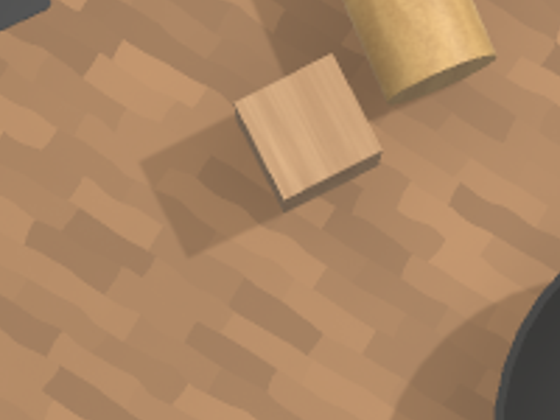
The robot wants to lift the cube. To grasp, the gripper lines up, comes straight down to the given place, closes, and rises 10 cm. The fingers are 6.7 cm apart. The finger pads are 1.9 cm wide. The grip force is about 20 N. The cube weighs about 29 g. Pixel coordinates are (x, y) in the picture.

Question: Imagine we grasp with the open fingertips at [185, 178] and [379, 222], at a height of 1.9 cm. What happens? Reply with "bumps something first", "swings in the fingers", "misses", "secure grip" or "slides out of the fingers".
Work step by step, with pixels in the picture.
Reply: Way in: clear.
The fingers overlap it by 1.7 cm from their tips.
They meet a corner or a slope.
That's too steep for friction to hold.
Answer: slides out of the fingers
